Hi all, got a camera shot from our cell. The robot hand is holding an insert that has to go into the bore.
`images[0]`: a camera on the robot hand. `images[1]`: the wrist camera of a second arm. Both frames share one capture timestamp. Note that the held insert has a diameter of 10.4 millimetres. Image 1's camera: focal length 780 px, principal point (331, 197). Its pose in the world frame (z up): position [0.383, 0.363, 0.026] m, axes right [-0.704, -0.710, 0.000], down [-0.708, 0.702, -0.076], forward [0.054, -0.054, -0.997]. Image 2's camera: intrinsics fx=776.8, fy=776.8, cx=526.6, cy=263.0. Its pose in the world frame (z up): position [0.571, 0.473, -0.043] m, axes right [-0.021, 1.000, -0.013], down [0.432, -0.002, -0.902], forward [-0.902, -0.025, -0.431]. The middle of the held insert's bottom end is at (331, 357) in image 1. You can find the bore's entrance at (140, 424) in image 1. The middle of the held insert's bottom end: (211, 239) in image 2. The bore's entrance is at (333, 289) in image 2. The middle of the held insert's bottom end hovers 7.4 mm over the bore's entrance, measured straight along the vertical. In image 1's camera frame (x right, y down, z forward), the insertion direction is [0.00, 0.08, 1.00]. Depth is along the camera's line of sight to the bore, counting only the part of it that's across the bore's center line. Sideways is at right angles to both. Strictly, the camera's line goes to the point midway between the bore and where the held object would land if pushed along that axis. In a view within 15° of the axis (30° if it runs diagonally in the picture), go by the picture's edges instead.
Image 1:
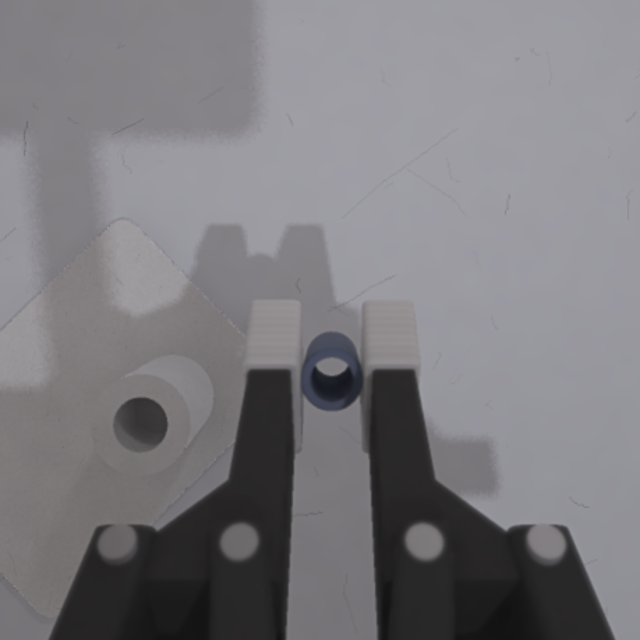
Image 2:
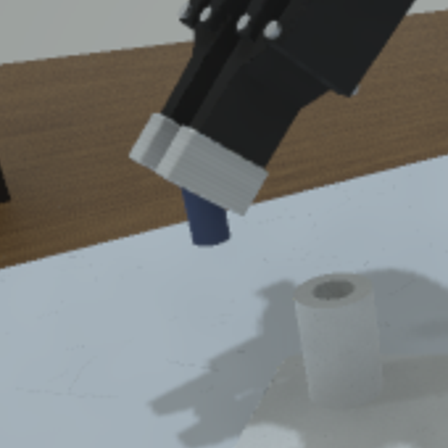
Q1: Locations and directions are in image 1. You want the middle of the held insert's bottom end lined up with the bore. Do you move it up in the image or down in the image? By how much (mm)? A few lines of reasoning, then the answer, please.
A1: Tip at (331, 357), bore at (140, 424)
Gap along the axis ≈ 7.4 mm
Pushed straight in, it lands at (331, 352)
Its miss has a component of 71.8 px up in the image
Scale that way ≈ 4.85 px/mm
Offset = 71.8 / 4.85 = 14.8 mm
So: Down, 14.8 mm

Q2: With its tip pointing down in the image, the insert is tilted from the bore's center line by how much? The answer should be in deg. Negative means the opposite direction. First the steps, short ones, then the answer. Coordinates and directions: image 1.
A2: Tip at (331, 357)
20 mm back along its center line: (331, 372)
If it were straight, that would be at (331, 372)
The difference has a component of 0.0 px up in the image
At about 5.78 px/mm, that's 0.0 / 5.78 = 0.0 mm
Its tail end leans asin(0.0 / 20) = 0° that way
So: 0
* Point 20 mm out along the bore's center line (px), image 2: (324, 221)
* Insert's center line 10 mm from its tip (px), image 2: (205, 206)
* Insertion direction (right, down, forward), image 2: [0.01, 0.90, 0.43]
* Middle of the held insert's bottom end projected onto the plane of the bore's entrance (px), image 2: (216, 262)

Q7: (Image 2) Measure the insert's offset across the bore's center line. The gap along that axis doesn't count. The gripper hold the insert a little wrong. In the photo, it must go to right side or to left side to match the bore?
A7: Right side

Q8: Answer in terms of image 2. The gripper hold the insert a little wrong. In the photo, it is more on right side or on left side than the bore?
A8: Left side
